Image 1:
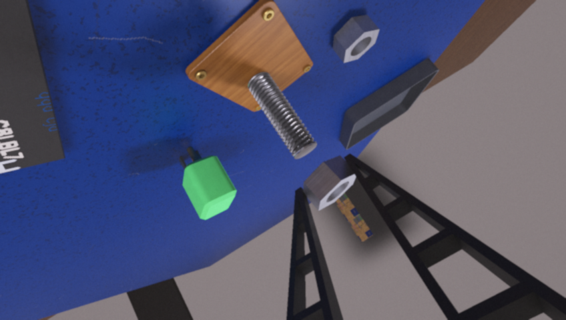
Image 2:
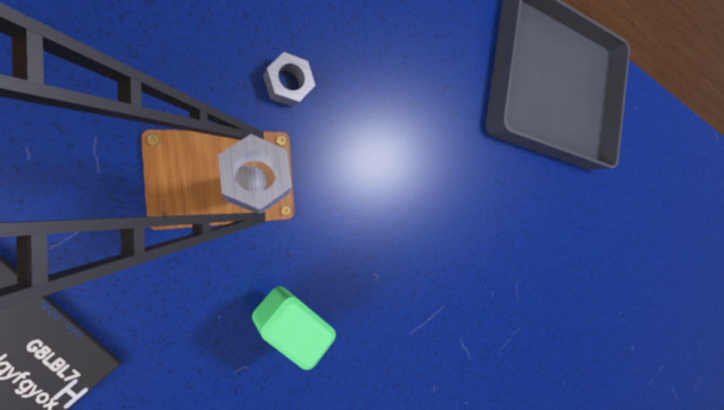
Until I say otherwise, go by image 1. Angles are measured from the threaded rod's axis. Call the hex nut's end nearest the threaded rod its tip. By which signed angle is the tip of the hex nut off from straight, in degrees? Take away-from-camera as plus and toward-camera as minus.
+9.7°

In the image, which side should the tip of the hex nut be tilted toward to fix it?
Right

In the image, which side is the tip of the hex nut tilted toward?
Left
